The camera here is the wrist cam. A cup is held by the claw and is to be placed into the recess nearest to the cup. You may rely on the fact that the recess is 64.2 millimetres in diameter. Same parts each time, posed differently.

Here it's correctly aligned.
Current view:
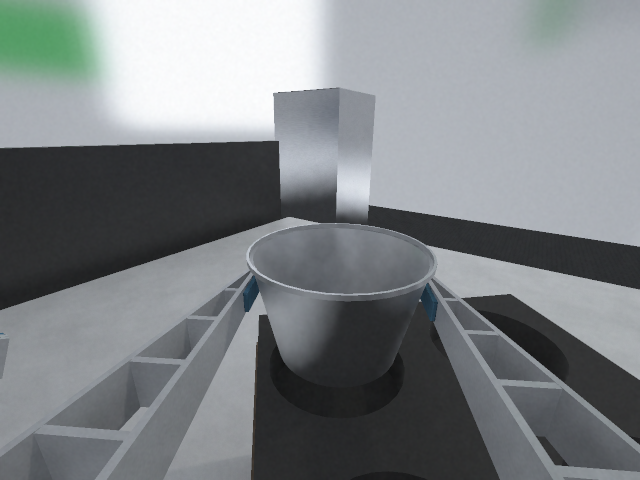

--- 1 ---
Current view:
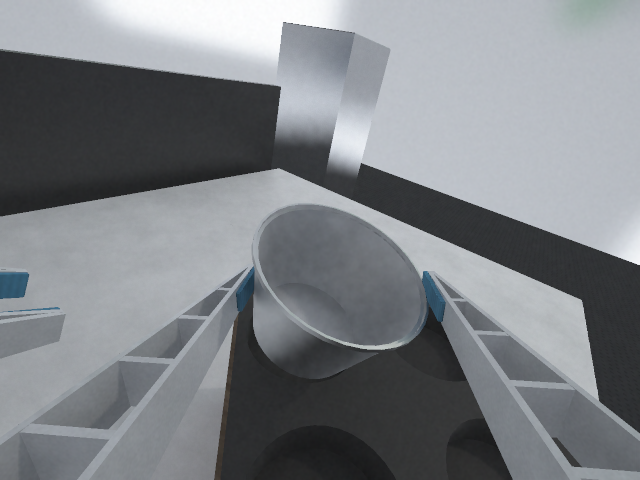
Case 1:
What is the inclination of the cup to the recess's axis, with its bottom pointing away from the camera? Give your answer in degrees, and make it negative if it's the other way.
9
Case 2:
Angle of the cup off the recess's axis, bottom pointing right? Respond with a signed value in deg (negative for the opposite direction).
-12
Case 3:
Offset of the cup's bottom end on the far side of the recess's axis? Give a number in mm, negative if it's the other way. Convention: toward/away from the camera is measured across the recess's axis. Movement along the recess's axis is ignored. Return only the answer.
-16.5
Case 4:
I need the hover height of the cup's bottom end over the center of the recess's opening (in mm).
23.3 mm

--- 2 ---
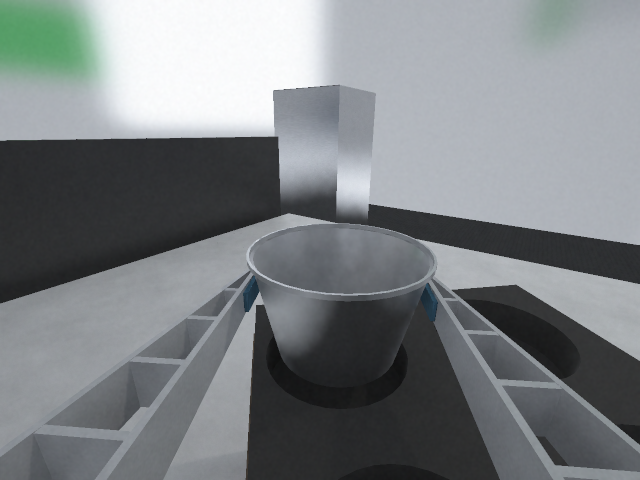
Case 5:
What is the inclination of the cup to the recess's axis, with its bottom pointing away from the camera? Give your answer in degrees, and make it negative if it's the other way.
0
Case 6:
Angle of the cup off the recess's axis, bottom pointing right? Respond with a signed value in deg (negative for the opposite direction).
0
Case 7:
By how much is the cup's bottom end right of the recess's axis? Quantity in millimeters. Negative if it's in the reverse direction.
0.1
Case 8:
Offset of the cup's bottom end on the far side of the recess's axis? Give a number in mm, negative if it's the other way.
3.7
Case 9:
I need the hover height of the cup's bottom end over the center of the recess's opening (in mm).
1.1 mm

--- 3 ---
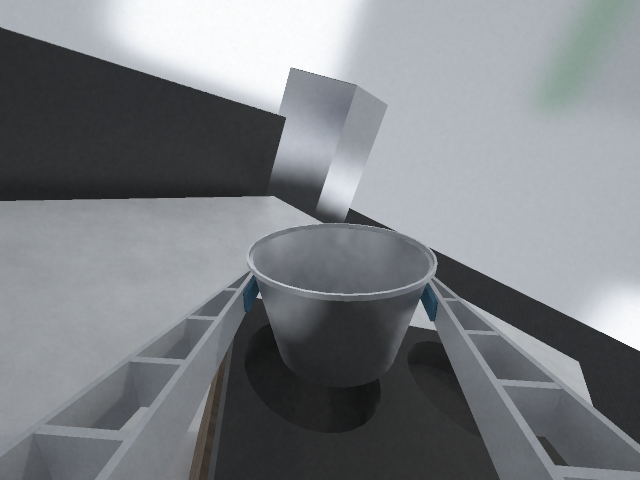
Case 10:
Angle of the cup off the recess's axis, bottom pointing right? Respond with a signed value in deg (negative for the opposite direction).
17
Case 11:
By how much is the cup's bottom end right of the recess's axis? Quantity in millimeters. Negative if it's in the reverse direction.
5.4
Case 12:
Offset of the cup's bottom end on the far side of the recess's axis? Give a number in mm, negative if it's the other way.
9.2
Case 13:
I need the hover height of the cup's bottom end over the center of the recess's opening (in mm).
9.6 mm

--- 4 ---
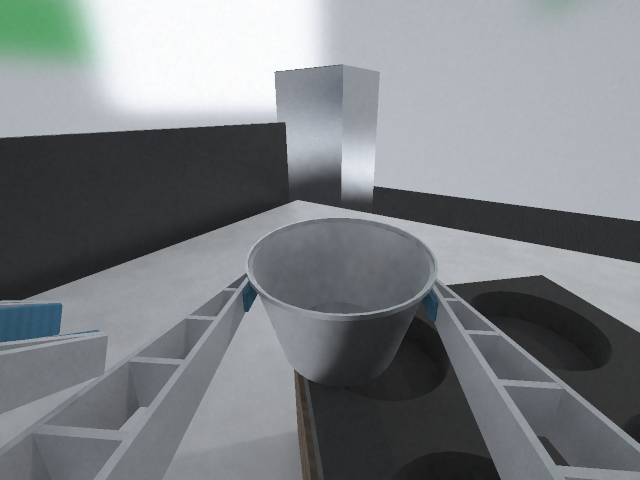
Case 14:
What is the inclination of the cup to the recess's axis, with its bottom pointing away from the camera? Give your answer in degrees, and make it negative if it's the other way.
4
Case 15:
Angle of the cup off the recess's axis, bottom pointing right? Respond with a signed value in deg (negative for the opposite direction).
0
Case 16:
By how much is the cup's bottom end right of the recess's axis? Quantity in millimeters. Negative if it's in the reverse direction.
-20.0
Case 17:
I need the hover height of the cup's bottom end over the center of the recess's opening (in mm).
3.9 mm

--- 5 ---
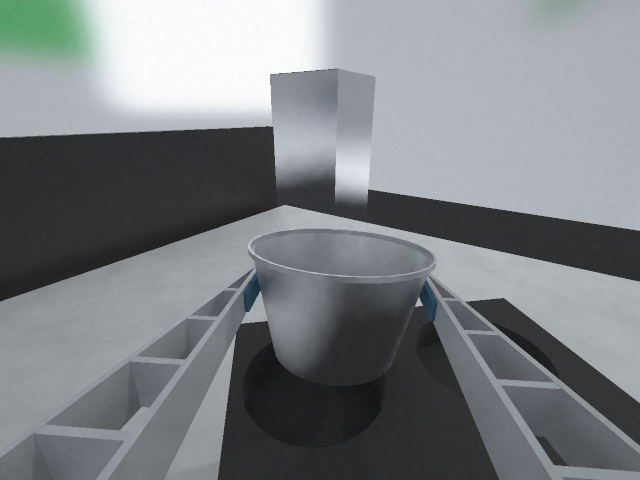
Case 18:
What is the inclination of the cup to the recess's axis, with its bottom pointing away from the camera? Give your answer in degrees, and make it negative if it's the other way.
-10
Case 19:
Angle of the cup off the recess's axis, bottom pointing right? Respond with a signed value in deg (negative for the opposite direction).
-3
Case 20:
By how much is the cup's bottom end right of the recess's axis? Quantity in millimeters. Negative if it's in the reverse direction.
8.6
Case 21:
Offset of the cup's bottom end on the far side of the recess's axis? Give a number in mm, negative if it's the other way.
6.7
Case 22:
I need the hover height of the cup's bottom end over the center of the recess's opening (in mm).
12.3 mm

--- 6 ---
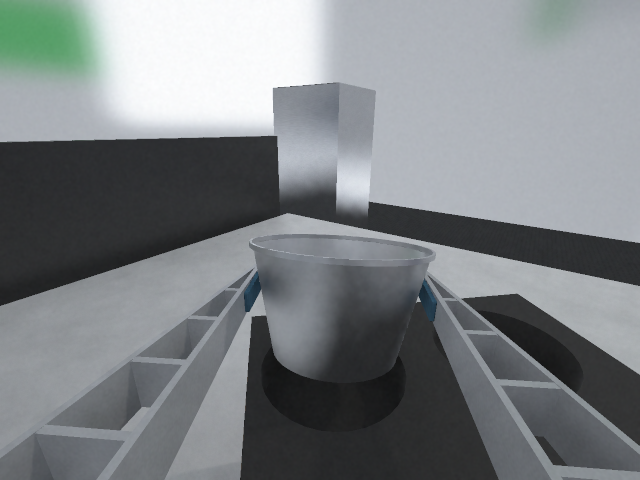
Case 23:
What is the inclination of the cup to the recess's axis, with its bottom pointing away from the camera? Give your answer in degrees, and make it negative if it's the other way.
-14
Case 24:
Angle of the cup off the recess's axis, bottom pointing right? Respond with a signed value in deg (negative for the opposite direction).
-2
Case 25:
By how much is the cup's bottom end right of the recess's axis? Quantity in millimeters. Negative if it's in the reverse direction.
0.2
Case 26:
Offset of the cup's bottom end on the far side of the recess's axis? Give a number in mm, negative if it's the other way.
2.1
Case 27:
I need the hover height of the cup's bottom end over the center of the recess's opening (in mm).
7.9 mm

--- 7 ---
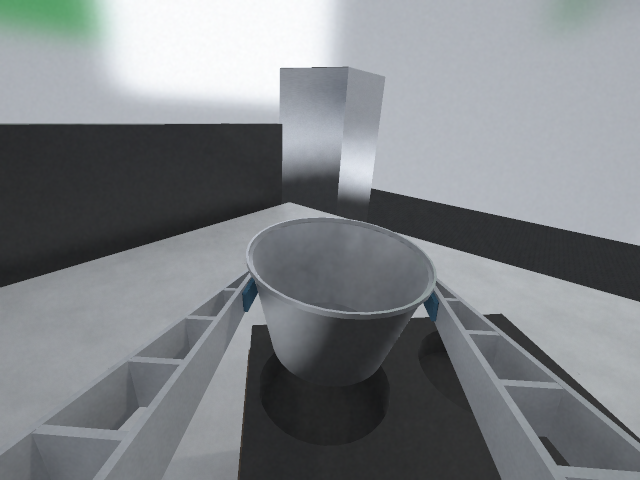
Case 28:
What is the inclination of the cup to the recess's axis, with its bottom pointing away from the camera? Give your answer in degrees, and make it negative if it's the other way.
3
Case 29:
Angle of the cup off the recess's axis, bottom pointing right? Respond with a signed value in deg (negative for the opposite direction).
-2
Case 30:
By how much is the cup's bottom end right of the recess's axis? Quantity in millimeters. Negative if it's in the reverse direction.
0.1
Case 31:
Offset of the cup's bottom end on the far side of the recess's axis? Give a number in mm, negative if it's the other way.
5.8
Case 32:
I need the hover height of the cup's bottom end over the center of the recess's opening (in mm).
21.6 mm
